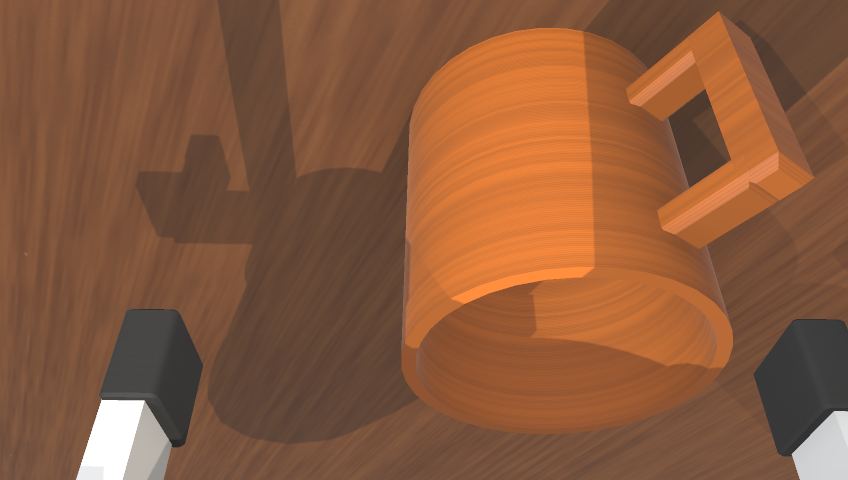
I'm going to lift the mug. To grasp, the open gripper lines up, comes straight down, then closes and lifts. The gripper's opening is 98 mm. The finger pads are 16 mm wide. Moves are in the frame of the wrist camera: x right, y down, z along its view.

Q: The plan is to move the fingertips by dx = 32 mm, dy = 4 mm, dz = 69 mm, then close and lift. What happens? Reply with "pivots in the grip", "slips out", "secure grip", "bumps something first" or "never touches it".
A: secure grip

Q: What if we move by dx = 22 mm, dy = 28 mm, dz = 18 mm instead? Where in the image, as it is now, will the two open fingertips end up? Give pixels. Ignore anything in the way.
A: [332, 470] and [838, 477]

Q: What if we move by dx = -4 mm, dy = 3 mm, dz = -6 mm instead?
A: [154, 359] and [761, 368]
